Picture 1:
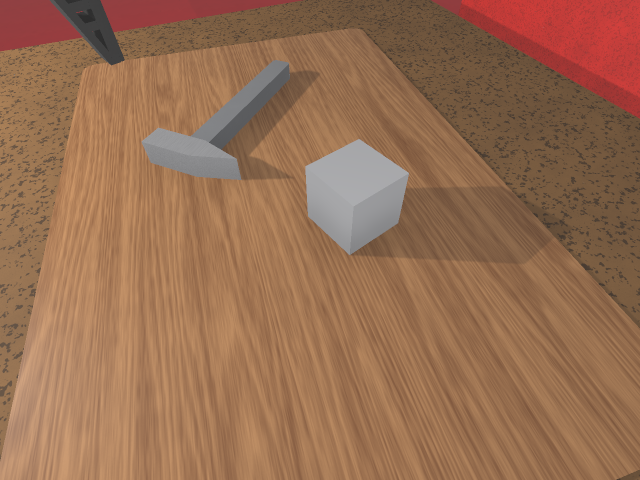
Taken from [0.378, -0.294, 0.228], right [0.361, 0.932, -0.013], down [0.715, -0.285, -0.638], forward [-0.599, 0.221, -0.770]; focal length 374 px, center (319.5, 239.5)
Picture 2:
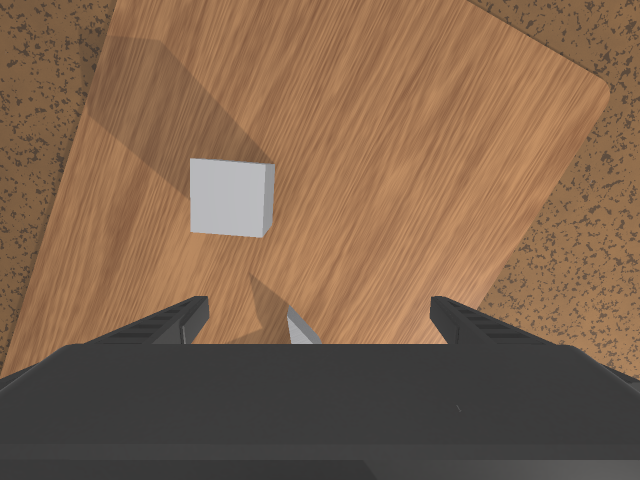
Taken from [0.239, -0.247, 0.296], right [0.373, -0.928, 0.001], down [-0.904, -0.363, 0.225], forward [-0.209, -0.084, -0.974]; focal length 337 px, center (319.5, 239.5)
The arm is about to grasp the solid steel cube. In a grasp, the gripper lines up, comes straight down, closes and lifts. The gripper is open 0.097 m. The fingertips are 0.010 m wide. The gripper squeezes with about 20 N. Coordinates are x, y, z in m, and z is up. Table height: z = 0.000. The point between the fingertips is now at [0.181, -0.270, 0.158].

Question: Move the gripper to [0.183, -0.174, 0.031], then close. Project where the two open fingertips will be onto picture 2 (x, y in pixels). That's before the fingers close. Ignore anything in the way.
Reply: [143, 192] and [268, 193]

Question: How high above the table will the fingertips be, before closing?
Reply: 0.031 m

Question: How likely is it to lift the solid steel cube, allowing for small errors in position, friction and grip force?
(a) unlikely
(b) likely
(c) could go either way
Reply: c

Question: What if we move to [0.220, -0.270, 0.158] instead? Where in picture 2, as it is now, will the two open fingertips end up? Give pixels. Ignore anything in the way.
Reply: [237, 226] and [470, 227]

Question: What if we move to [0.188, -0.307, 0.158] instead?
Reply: [292, 321] and [510, 322]

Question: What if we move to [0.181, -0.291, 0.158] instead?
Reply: [252, 322] and [471, 322]

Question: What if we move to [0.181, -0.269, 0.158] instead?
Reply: [205, 305] and [426, 305]
